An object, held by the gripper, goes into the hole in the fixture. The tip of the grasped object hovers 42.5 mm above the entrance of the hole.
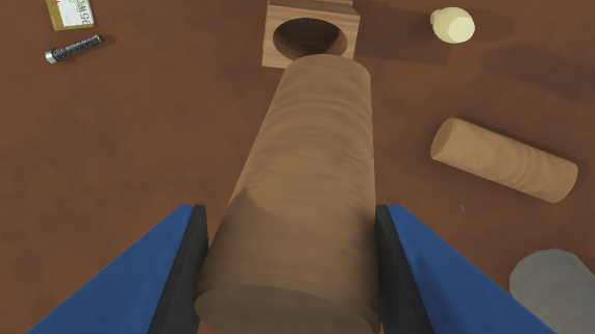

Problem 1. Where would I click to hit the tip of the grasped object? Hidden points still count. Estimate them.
[326, 76]

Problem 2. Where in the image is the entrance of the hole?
[310, 41]

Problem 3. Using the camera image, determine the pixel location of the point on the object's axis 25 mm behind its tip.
[320, 110]

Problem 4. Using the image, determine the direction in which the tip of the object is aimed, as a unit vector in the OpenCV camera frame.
[0.16, -0.41, 0.90]

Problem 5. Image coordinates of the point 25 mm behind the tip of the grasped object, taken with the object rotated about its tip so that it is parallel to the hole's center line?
[333, 101]

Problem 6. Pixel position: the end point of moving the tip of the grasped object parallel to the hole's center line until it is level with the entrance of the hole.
[318, 47]

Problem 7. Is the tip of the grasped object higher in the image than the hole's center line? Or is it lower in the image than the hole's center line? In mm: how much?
2.8 mm lower

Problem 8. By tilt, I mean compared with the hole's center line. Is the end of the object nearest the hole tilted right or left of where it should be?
right

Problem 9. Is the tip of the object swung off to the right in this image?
Yes.

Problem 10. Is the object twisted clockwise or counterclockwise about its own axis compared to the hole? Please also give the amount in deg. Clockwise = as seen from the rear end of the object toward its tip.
7.0° counterclockwise

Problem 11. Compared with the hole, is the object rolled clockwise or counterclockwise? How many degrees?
7.0° counterclockwise

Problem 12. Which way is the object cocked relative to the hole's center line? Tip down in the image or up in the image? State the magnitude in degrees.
7.1° up

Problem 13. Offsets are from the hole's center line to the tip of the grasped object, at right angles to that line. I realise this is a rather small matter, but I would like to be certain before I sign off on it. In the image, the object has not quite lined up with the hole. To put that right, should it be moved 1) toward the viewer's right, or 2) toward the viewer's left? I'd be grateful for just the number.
2

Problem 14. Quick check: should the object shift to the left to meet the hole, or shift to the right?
It should shift to the left.
